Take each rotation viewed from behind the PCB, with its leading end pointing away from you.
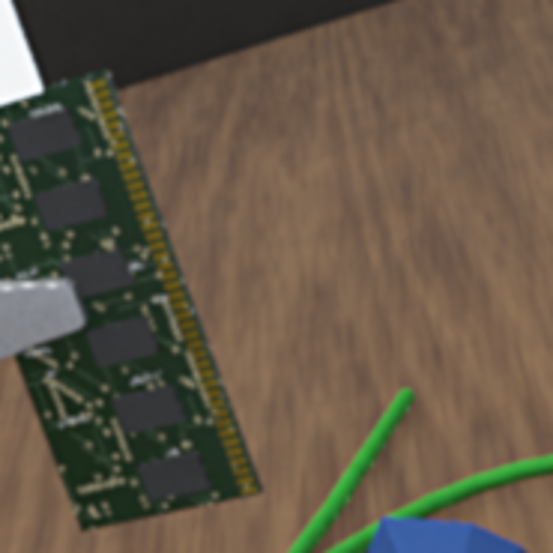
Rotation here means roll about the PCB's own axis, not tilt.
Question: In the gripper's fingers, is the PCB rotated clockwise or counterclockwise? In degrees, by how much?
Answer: 6 degrees counterclockwise
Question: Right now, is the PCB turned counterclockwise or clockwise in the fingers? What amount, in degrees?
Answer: 6 degrees counterclockwise
